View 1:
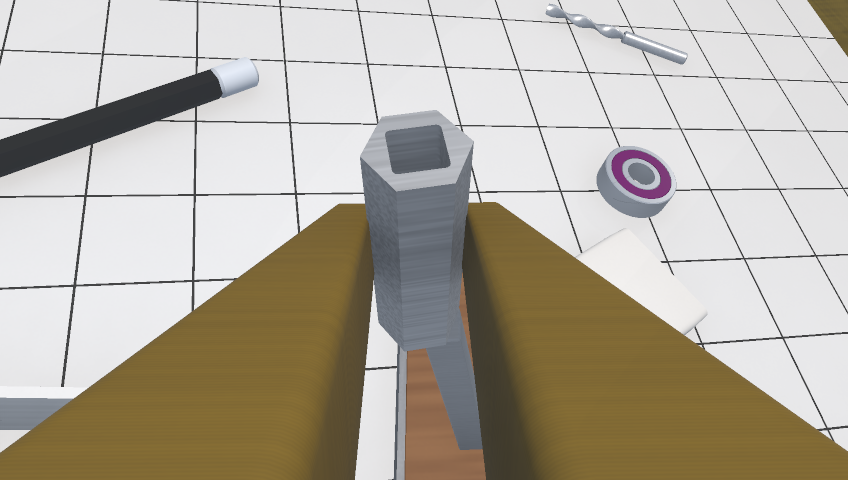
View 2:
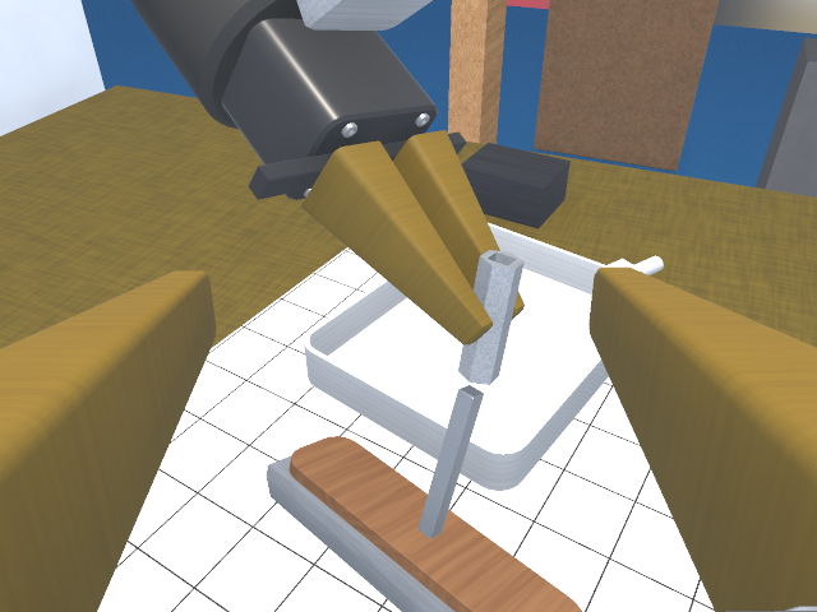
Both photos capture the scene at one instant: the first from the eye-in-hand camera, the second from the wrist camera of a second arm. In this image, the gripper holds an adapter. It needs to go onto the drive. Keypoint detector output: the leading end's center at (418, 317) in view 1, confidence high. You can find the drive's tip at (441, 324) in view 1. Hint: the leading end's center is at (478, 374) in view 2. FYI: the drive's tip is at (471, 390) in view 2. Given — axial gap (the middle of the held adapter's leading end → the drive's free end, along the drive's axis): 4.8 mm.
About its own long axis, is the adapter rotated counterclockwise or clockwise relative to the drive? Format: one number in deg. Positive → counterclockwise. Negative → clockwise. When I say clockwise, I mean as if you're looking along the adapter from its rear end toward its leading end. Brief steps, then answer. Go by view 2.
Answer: Across its leading end, its midline runs from (462, 367) to (494, 381)
Matched to the drive, that would run from (464, 366) to (492, 382)
So it's rolled about 10° counterclockwise
Answer: 10
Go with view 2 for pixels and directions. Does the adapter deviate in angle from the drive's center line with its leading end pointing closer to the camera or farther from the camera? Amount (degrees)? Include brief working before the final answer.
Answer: If it were straight, the adapter would be seen about 65° from end-on
It's seen about 58° from end-on
Its rear end leans 65 - 58 = 7° closer to the camera, so its leading end points farther from the camera
Answer: Farther, 7°
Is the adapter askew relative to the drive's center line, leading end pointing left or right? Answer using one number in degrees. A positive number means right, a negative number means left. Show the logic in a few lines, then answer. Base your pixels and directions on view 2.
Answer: Leading end at (478, 374)
30 mm back along its center line: (495, 291)
If it were straight, that would be at (503, 289)
The difference has a component of 7.4 px left
At about 3.31 px/mm, that's 7.4 / 3.31 = 2.2 mm
Its rear end leans asin(2.2 / 30) = 4° that way, so its leading end points right
Answer: 4
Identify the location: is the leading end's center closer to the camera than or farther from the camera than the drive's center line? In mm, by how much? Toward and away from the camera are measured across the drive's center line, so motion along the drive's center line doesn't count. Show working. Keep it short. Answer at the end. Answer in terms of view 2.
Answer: View 2: leading end at (478, 374), drive at (471, 390)
View 1: leading end at (418, 317), drive at (441, 324)
Let g be the gap along the axis, d the offset away from view 2's camera, and s the offset to the right in view 2
s ≈ 0.6 mm
In view 2 it looks 5.8 mm out along the axis: 0.9 g + 0.44 d = 5.8
In view 1 it looks -3.3 mm across the axis (right is positive): -0.97 d - 0.26 s = -3.3
Solving: g = 4.9 mm, d = 3.2 mm
Answer: Farther, 3.2 mm
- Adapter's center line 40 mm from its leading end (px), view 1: (417, 154)
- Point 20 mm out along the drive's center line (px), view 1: (424, 260)
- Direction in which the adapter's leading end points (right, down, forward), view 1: [0.00, 0.57, 0.82]
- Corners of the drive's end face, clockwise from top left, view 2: (458, 388), (469, 384), (484, 393), (473, 397)
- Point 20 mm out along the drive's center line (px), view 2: (488, 335)
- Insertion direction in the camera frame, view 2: [-0.23, 0.91, 0.36]
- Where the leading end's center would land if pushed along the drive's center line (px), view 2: (474, 387)
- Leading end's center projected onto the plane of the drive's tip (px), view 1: (423, 330)
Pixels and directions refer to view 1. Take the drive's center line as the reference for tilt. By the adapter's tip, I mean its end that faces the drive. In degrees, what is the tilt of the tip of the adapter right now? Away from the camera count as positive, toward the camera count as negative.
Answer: +2°
